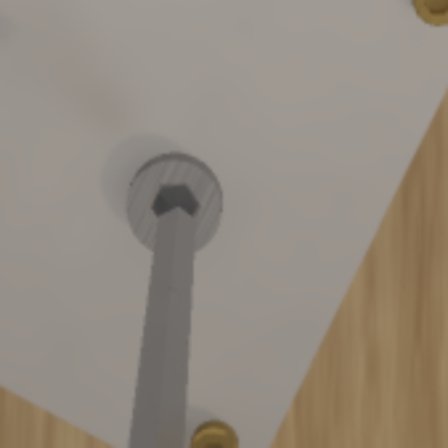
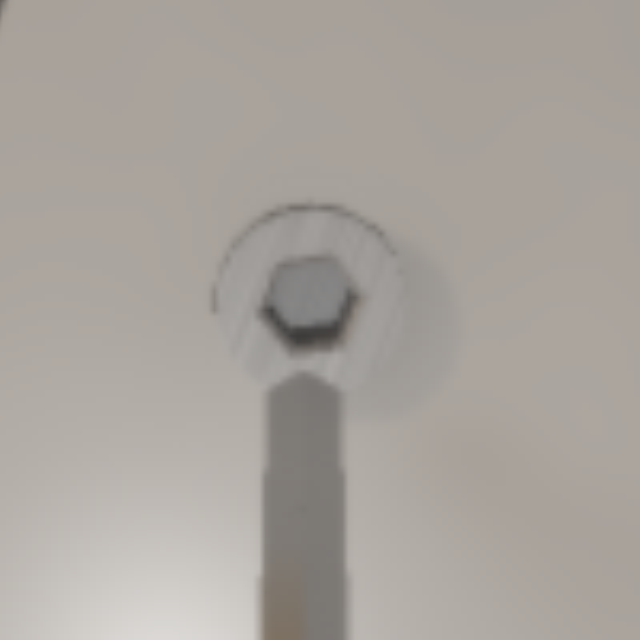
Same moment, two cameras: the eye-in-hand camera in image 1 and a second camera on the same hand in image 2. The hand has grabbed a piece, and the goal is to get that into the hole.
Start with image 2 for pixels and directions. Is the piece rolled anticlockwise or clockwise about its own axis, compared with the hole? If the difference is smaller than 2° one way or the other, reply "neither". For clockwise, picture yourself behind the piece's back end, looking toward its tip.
Anticlockwise

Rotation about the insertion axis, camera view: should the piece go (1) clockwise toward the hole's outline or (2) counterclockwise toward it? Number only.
1

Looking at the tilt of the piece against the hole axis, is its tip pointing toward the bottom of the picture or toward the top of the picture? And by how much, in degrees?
7° up

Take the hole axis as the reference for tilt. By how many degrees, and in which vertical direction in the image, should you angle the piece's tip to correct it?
7° down

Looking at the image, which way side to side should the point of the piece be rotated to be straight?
Left

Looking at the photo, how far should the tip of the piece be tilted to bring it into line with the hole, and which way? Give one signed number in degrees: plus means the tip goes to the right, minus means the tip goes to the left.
-3°

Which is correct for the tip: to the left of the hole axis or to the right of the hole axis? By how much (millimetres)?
1.0 mm left

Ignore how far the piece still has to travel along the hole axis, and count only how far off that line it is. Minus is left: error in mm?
-1.0 mm

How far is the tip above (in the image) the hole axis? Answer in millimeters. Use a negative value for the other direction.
-3.3

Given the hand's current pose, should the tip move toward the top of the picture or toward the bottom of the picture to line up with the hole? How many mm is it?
3.3 mm up

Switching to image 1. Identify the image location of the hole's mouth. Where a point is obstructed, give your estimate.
(173, 208)

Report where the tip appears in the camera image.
(176, 228)

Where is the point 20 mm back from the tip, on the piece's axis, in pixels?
(168, 316)

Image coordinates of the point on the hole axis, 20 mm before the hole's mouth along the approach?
(153, 311)

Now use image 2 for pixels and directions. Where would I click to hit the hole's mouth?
(312, 305)

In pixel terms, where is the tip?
(304, 408)

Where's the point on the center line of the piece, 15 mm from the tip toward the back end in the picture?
(304, 515)

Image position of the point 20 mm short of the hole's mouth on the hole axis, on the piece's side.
(333, 385)

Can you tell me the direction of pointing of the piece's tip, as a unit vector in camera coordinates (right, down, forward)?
[0.00, -0.45, 0.89]

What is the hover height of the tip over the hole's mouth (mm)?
10.8

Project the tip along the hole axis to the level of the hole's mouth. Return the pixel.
(294, 364)

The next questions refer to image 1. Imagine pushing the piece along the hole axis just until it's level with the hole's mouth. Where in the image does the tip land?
(185, 179)
